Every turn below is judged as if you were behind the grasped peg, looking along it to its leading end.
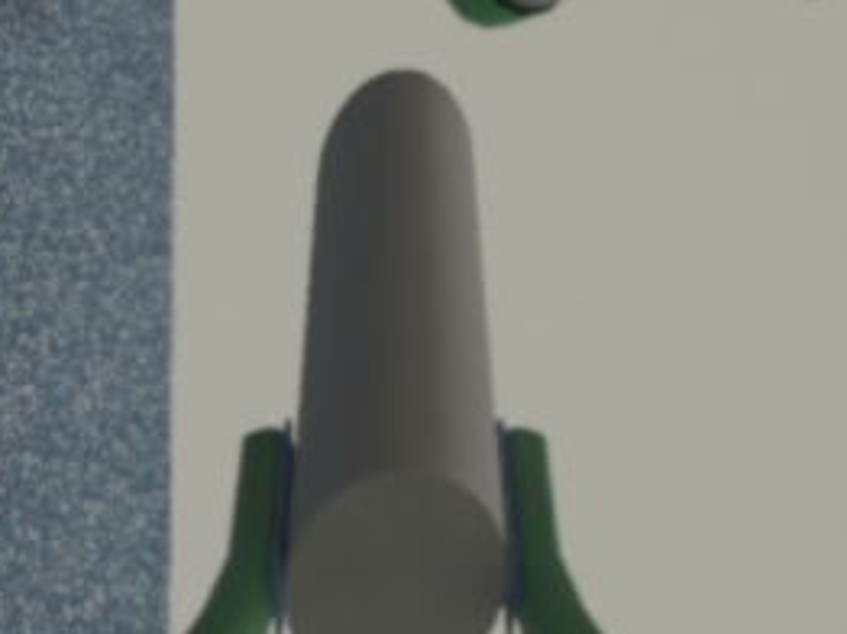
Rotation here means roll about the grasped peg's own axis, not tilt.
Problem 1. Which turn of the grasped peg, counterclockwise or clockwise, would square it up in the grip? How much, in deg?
Counterclockwise, 6 degrees
